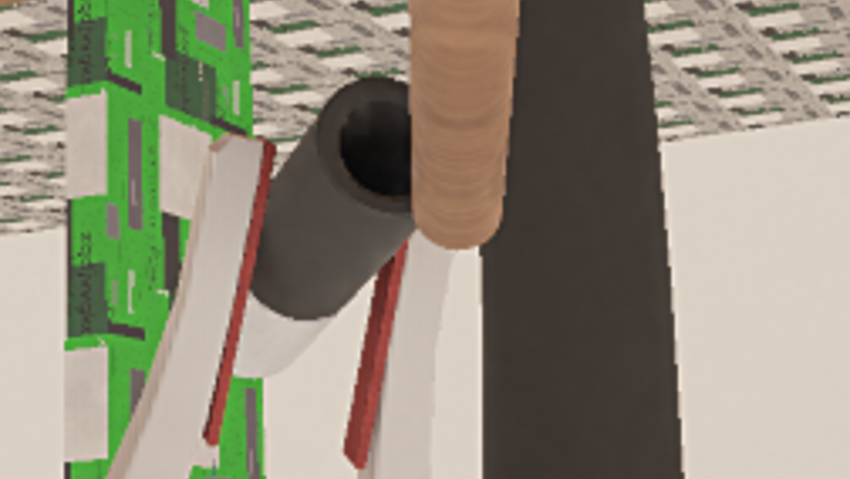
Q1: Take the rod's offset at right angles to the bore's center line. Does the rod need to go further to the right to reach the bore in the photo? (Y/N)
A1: N
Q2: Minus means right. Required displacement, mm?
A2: 5.5 mm
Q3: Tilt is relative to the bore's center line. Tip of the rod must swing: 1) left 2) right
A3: 1
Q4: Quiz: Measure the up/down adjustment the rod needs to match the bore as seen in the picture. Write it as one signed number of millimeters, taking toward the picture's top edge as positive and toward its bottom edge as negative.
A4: +7.5 mm
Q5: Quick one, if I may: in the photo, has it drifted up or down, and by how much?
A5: Down, 7.5 mm
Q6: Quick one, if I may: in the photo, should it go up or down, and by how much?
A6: Up, 7.5 mm
